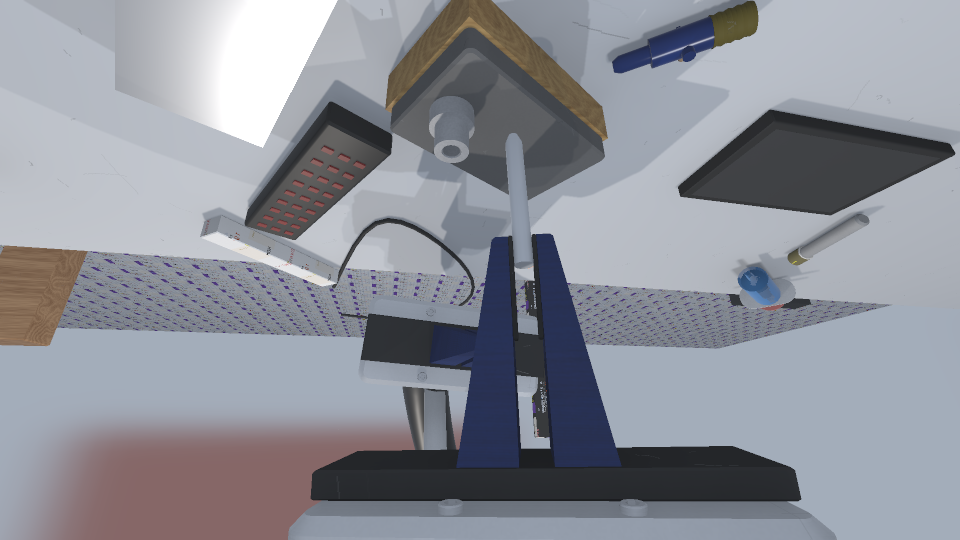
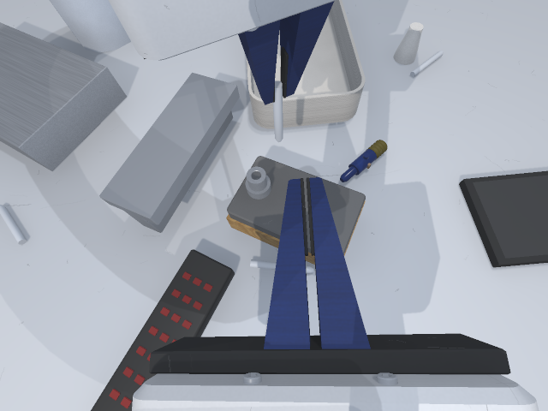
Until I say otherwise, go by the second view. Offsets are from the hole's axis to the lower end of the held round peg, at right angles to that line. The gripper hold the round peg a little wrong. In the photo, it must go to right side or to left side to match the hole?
Left side

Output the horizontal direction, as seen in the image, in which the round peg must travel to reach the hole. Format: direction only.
left

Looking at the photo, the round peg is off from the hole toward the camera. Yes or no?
No
